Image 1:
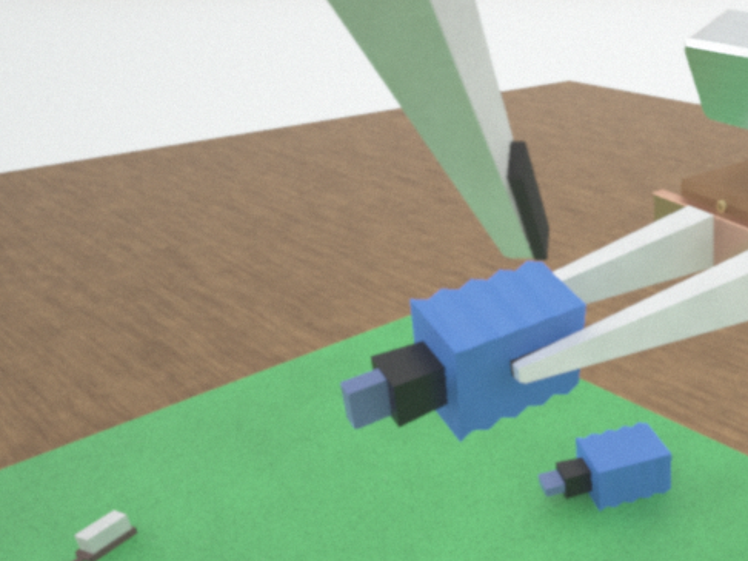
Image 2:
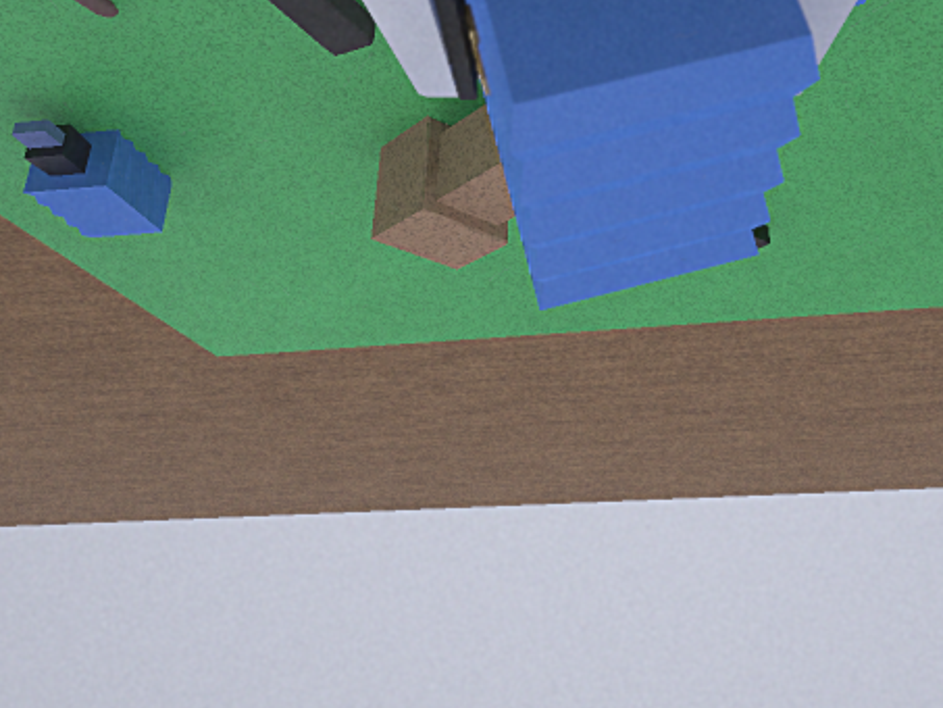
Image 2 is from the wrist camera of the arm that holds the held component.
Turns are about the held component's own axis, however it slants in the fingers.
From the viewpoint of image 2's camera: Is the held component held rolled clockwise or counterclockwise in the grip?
Counterclockwise
